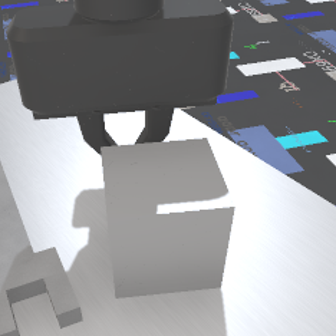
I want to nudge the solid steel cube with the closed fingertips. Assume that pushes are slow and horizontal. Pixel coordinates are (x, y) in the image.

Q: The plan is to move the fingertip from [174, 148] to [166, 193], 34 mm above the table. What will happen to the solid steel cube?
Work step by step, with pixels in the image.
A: In the image, it goes mostly down.
The center of mass is at [161, 218].
The push's line passes through the center of mass.
Pushing down, through the center of mass, slides it with almost no turn.
Answer: It slides along with almost no turn.
